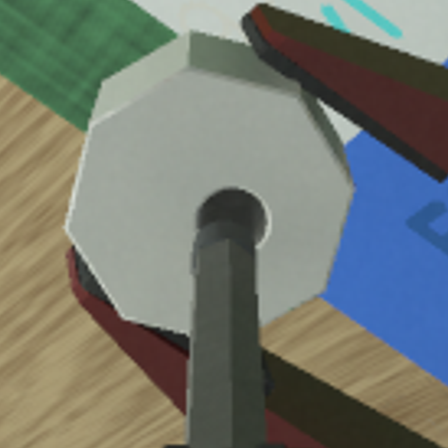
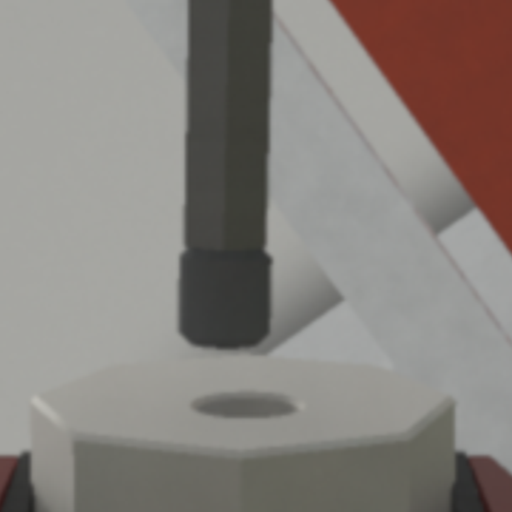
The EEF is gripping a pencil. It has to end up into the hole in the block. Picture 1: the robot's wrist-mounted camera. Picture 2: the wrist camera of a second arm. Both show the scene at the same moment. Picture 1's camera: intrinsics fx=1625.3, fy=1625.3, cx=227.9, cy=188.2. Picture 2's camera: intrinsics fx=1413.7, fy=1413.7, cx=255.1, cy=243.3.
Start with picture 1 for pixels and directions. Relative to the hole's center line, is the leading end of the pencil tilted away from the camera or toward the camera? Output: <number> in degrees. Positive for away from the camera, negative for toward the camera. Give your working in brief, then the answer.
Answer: If it were straight, the pencil would be seen about 19° from end-on
It's seen about 17° from end-on
Its rear end leans 19 - 17 = 2° toward the camera, so its leading end points away from the camera
Answer: 2
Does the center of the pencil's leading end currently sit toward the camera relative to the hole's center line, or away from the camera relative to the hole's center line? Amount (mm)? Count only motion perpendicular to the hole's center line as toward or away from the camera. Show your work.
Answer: Picture 1: leading end at [224, 248], hole at [232, 222]
Picture 2: leading end at [223, 343], hole at [247, 404]
Let g be the gap along the axis, d the offset away from picture 1's camera, and s the offset to the right in picture 1
s ≈ -1.2 mm
In picture 1 it looks 3.3 mm out along the axis: 0.31 g + 0.95 d + 0.01 s = 3.3
In picture 2 it looks 5.4 mm out along the axis: 0.97 g - 0.14 d - 0.19 s = 5.4
Solving: g = 5.6 mm, d = 1.7 mm
Answer: 1.7 mm away
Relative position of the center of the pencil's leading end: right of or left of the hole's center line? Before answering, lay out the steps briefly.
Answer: Leading end at [224, 248], hole at [232, 222]
Gap along the axis ≈ 5.6 mm
Pushed straight in, it lands at [224, 235]
Its miss has a component of 8.8 px left
Scale that way ≈ 7.57 px/mm
Offset = 8.8 / 7.57 = 1.2 mm
Answer: Left
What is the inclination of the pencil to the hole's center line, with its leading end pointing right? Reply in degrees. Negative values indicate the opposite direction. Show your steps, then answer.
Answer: Leading end at [224, 248]
50 mm back along its center line: [224, 395]
If it were straight, that would be at [224, 409]
The difference has a component of 0.2 px right
At about 10.06 px/mm, that's 0.2 / 10.06 = 0.0 mm
Its rear end leans asin(0.0 / 50) = 0° that way
Answer: 0
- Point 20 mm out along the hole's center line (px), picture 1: [233, 273]
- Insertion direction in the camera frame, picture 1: [0.00, -0.28, 0.96]
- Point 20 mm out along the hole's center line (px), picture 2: [247, 179]
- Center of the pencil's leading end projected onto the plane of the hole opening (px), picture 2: [223, 404]
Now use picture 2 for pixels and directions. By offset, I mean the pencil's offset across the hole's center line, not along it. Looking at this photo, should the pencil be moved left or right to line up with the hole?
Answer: It should be moved right.
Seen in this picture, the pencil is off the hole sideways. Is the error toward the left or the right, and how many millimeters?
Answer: Toward the left, 2.1 mm
